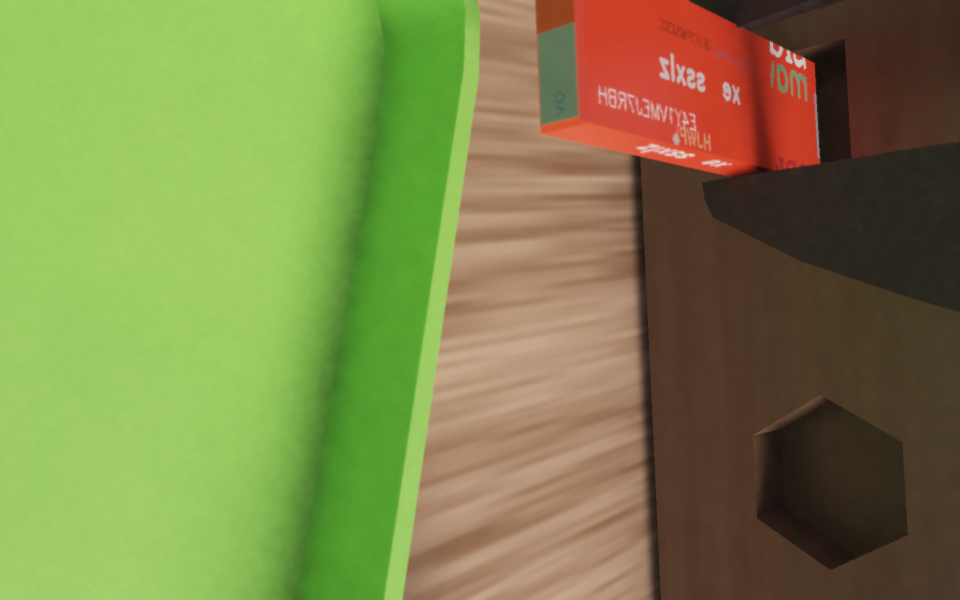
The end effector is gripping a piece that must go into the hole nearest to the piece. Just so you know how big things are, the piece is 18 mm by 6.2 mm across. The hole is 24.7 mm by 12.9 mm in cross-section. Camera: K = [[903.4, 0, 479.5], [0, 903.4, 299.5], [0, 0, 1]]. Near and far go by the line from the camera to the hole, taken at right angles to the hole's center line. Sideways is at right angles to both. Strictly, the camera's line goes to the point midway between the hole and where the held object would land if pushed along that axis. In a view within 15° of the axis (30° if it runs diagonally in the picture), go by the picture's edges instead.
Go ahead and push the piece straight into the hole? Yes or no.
Yes. It's lined up and straight, so guide it straight in.
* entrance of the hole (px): [806, 129]
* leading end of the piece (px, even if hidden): [799, 126]
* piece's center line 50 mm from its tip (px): [614, 61]
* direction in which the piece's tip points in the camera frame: [0.68, 0.00, 0.74]
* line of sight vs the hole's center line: 24.8°
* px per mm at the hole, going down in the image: 6.9
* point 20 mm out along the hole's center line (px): [746, 107]
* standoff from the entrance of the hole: 0.2 mm
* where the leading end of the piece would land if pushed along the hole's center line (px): [799, 127]
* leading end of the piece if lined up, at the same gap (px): [805, 129]
